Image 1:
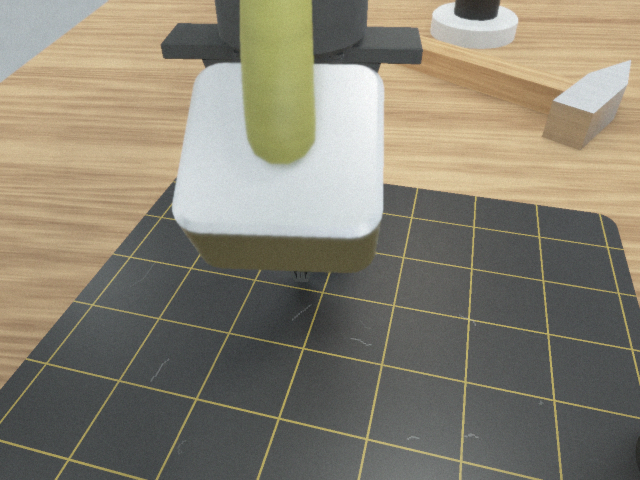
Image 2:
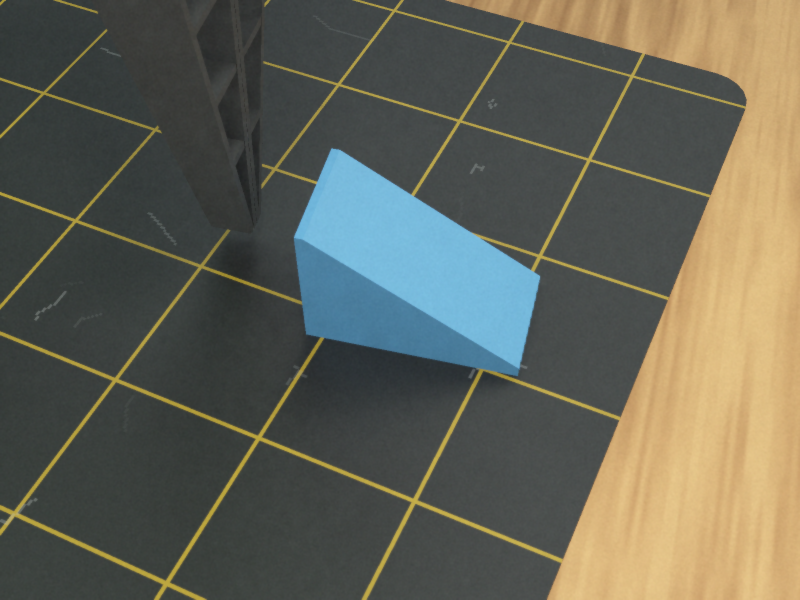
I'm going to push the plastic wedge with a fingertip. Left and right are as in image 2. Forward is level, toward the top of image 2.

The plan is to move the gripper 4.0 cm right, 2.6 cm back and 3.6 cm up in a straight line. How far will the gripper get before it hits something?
About 2.7 cm
